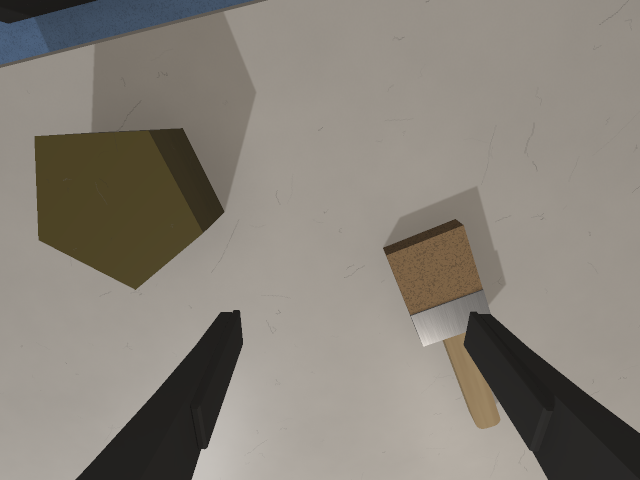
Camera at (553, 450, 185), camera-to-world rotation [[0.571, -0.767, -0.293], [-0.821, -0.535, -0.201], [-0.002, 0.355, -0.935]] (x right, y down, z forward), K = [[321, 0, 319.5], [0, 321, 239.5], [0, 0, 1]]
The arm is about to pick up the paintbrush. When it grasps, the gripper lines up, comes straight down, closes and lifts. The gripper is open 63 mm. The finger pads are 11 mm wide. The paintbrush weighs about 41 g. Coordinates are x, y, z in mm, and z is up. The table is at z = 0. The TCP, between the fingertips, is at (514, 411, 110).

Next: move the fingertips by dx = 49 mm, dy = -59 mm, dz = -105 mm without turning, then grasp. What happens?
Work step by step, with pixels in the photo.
Open fingertips: (414, 206) and (522, 207)
Their height above the table: 4 mm
Way in: clear.
Between the pads: nothing. They close 3 mm to the side of it.
Answer: The fingers miss it, and close on air.
